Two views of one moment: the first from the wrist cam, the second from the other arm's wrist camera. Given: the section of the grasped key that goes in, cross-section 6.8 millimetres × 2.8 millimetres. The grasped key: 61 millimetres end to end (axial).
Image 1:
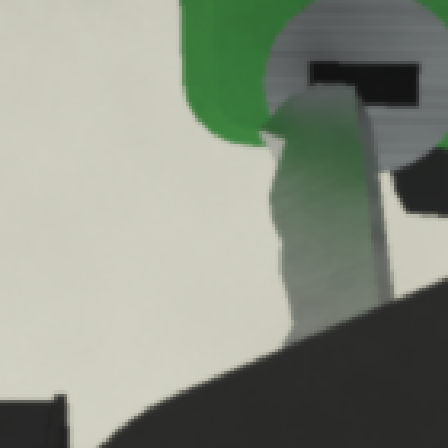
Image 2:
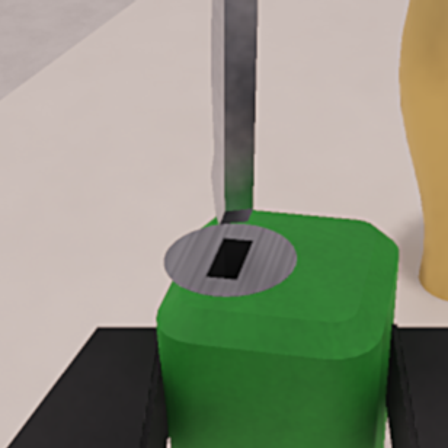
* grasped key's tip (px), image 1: (312, 109)
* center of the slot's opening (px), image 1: (364, 83)
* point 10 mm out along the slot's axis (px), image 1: (365, 155)
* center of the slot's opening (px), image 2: (230, 258)
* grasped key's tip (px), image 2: (231, 217)
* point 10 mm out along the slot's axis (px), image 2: (225, 163)
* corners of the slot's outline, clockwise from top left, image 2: (223, 238), (253, 241), (237, 280), (205, 277)
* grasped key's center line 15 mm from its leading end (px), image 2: (232, 68)
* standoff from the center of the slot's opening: 2.6 mm
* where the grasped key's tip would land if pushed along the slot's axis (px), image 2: (232, 240)
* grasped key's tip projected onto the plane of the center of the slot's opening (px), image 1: (313, 91)

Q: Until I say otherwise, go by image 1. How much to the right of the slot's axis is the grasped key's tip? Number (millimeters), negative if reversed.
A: -3.2

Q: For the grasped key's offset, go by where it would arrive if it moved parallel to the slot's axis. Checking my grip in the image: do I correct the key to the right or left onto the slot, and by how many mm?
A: Right, 3.2 mm

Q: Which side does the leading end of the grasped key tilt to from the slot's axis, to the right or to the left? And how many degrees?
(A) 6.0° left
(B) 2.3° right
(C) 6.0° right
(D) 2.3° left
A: D

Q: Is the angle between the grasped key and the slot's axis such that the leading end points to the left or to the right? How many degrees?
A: left, 2.3°

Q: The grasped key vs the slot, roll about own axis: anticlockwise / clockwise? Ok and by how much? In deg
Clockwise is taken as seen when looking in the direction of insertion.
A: anticlockwise, 25.3°

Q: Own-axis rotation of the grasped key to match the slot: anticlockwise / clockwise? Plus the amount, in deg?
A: clockwise, 25.3°

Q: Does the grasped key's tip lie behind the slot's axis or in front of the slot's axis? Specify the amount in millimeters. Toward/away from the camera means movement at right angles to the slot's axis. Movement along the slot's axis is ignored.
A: behind, 0.5 mm

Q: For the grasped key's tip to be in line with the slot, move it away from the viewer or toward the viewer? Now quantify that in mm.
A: toward, 0.5 mm

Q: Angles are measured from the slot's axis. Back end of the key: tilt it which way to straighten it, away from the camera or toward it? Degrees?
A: Away from the camera, 3.3°

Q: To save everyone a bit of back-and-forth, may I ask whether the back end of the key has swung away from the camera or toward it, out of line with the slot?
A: Toward

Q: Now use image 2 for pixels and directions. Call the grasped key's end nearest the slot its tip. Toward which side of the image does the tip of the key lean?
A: Left
